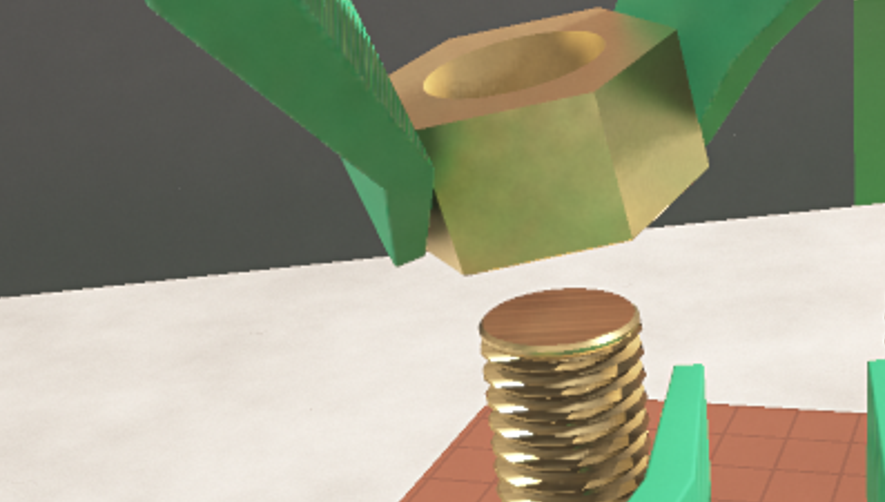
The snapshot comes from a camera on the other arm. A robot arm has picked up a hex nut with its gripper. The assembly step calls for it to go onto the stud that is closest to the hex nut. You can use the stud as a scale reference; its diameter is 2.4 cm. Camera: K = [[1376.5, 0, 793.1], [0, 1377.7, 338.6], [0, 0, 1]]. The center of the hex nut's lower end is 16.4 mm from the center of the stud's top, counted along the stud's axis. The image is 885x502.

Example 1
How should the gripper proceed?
Swing the hex nut's tail end 10° right and 5° to the far side, pivoting on its leading end. Shift the hex nut 1.0 mm left and 2.0 mm to the near side. Then guide it straight on.
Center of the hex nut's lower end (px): (555, 201)
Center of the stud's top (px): (559, 315)
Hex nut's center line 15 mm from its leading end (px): (525, 101)
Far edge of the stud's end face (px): (556, 288)
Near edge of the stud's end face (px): (561, 344)
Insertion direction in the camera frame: [0.02, 0.92, 0.40]
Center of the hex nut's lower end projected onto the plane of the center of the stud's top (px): (565, 309)
